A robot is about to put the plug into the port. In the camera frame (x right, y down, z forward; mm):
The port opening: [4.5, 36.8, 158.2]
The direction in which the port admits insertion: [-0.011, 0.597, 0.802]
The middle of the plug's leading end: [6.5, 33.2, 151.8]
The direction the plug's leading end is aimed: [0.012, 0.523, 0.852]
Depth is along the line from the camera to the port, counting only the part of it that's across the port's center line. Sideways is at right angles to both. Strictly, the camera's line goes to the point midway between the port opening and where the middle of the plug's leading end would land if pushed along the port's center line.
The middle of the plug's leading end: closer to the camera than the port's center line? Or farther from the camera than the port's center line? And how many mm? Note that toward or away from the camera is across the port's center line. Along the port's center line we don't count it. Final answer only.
Closer, 0.6 mm

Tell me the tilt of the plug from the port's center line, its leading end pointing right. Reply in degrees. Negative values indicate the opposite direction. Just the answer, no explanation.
1

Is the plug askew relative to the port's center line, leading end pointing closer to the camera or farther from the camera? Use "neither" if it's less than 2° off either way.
Farther

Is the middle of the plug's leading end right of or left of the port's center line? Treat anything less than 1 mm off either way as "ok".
Right
